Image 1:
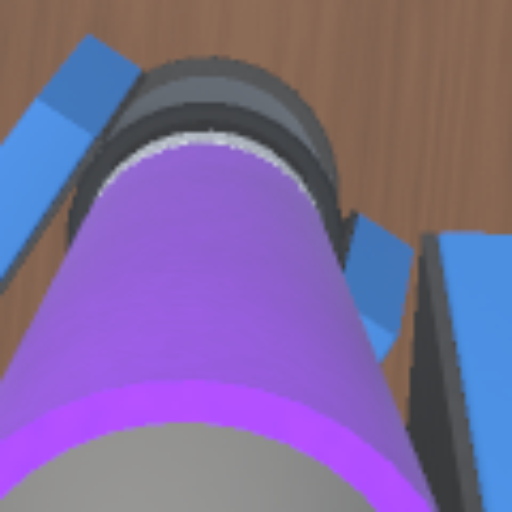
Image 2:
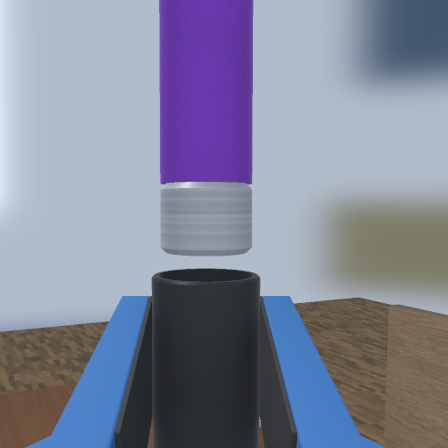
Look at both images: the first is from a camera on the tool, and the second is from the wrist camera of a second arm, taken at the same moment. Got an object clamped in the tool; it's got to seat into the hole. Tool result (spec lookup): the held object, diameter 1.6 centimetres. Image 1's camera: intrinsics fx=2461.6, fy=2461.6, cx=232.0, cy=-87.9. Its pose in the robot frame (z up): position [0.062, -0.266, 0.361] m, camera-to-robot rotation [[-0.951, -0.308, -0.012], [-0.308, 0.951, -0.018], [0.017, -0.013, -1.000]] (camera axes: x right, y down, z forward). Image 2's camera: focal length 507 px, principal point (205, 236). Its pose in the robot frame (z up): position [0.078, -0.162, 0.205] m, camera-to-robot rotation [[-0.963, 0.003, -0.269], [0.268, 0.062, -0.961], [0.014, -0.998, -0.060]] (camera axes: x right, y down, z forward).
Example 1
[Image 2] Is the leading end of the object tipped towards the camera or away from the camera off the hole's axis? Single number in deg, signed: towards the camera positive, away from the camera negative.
0
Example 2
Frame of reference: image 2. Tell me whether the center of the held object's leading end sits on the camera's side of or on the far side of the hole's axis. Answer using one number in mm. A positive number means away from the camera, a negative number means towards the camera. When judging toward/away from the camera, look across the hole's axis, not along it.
0
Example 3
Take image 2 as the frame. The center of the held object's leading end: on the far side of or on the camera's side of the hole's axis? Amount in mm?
0 mm
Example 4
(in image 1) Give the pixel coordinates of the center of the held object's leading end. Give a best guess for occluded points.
(204, 250)
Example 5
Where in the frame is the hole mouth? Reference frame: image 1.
(205, 242)
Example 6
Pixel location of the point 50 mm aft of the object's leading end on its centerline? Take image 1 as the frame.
(198, 377)
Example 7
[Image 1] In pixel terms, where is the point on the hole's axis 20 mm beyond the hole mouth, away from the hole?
(203, 279)
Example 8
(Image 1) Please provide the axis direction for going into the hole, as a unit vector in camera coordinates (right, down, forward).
[-0.01, 0.02, 1.00]
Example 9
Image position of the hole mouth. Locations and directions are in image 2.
(205, 274)
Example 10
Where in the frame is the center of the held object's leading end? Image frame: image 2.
(206, 252)
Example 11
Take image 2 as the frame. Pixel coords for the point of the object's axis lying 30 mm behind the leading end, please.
(206, 77)
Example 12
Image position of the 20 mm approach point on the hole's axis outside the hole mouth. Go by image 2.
(205, 160)
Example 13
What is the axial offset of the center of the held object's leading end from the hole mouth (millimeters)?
4 mm
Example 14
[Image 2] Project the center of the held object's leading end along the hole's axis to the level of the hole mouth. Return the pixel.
(206, 274)
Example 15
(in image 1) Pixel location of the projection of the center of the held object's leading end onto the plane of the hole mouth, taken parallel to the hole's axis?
(204, 243)
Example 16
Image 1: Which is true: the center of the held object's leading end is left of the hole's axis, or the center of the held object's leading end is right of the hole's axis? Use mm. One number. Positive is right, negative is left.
0
